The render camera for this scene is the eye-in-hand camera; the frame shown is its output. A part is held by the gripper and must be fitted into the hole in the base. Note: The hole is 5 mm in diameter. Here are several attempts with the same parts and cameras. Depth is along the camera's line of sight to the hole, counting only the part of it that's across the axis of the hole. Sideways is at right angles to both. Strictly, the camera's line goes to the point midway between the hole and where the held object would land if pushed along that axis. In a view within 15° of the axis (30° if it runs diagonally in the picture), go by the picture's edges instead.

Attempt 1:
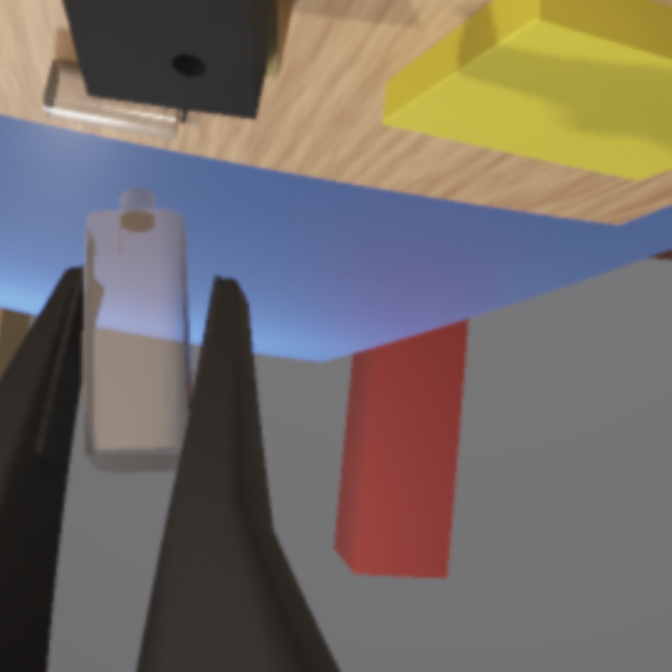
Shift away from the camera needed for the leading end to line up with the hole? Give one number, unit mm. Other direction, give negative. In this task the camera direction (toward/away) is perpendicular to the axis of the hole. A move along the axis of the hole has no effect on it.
-1.1

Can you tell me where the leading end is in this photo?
(137, 196)

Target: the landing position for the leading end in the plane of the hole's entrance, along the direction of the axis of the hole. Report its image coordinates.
(173, 66)

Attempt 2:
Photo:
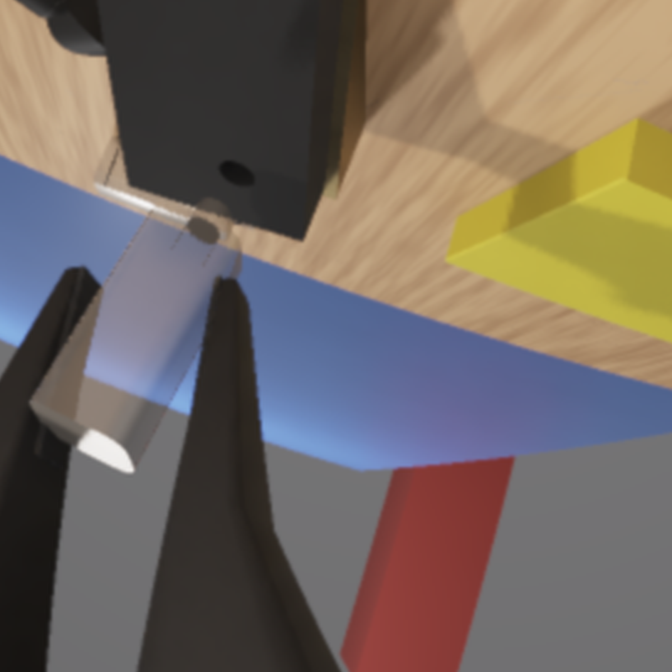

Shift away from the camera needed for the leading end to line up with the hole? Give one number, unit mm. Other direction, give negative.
-1.5

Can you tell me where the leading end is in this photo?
(216, 208)

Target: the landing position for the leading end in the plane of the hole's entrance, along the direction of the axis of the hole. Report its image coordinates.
(231, 178)

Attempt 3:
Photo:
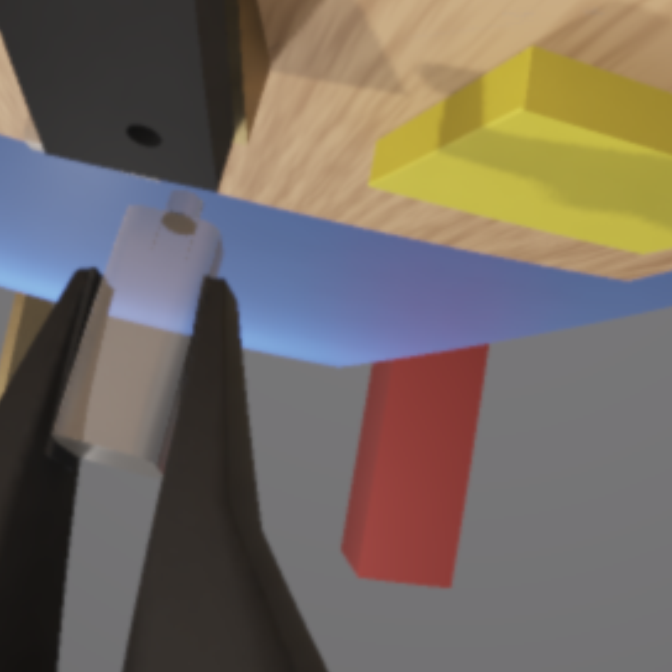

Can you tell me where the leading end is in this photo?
(187, 198)

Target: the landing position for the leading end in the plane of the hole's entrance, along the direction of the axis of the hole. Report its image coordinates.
(202, 151)

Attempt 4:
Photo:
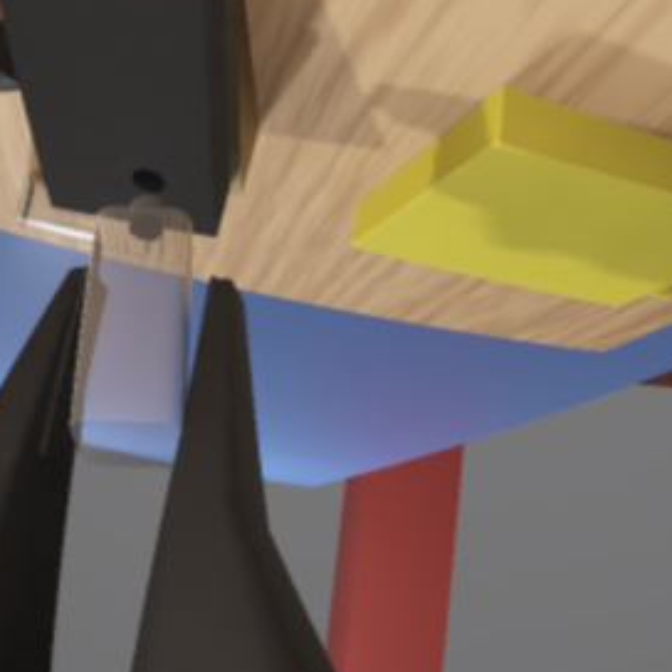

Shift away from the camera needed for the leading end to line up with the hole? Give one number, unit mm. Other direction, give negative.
6.3

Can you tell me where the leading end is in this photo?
(148, 205)

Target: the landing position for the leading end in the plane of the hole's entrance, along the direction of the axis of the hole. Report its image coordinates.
(164, 158)

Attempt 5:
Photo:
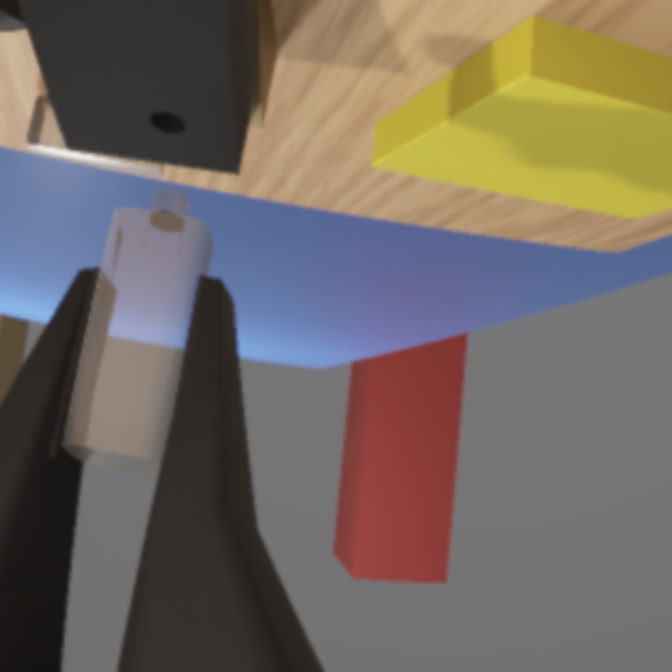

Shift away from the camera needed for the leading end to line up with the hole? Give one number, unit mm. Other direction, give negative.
2.7

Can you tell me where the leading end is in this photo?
(172, 196)

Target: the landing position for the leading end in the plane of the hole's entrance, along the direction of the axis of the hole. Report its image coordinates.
(192, 118)
